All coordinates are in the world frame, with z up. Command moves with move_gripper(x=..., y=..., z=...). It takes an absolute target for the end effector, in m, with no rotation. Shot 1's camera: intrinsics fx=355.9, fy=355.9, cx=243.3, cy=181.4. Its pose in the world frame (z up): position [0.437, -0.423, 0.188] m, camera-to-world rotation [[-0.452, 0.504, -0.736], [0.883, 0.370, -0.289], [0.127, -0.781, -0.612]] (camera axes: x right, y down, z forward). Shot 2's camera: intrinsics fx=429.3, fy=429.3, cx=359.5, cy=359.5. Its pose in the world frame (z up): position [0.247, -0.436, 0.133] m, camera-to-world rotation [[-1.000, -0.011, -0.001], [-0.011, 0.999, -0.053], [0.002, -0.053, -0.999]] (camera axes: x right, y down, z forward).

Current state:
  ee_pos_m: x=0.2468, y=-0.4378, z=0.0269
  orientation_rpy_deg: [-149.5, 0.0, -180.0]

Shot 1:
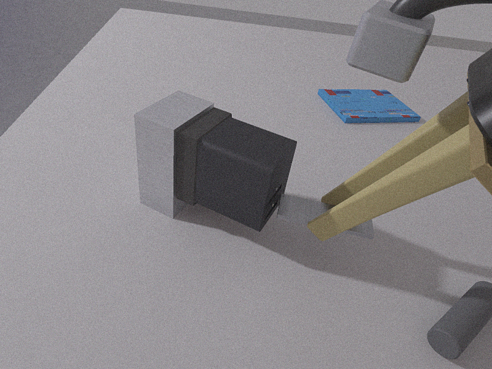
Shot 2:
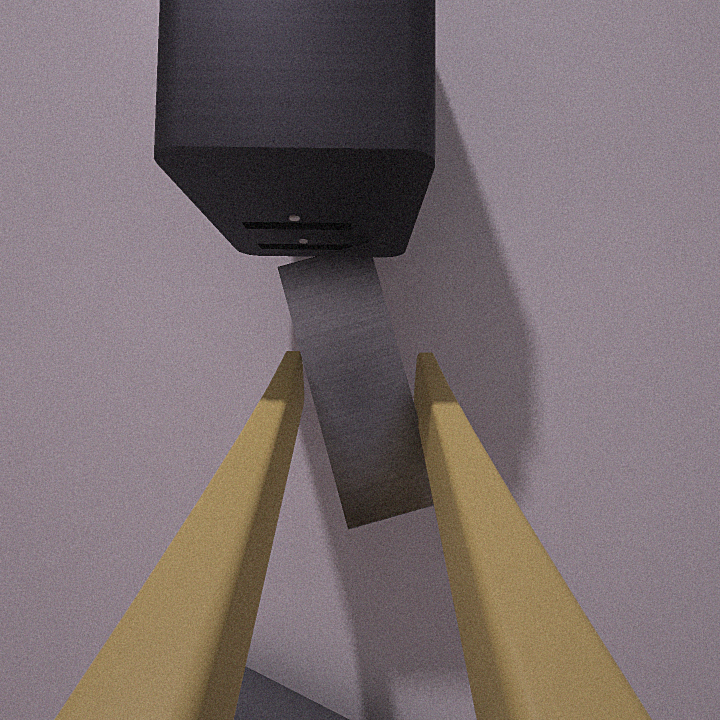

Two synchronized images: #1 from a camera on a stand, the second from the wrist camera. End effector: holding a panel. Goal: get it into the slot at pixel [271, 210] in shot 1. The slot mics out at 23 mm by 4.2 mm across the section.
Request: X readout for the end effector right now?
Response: 0.2468
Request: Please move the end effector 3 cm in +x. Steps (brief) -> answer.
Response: Now at x=0.2468, y=-0.4378, z=0.0269
Move by x=0.0300, y=0.0000, z=0.0000
x: 0.2468 + 0.0300 = 0.2768
y: -0.4378 + 0.0000 = -0.4378
z: 0.0269 + 0.0000 = 0.0269
Answer: move_gripper(x=0.2768, y=-0.4378, z=0.0269)
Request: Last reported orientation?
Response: [-149.5, 0.0, -180.0]
